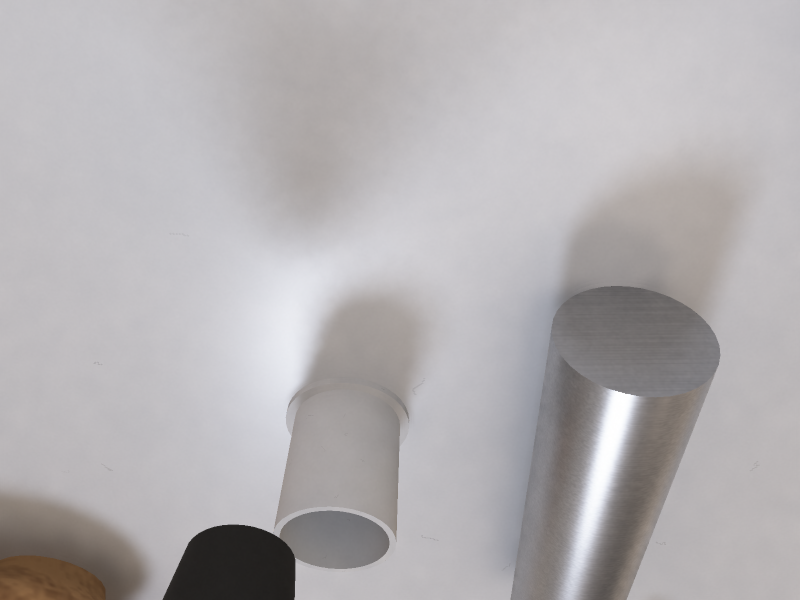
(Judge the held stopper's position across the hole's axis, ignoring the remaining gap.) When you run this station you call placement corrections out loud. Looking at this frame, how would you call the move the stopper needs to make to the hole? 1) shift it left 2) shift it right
2
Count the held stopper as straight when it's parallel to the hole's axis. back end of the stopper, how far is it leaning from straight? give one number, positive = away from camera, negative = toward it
-8°
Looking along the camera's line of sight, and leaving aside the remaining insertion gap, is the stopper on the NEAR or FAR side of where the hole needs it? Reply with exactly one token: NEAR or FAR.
NEAR
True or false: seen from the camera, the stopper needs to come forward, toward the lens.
False
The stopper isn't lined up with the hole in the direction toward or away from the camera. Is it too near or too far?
Too near
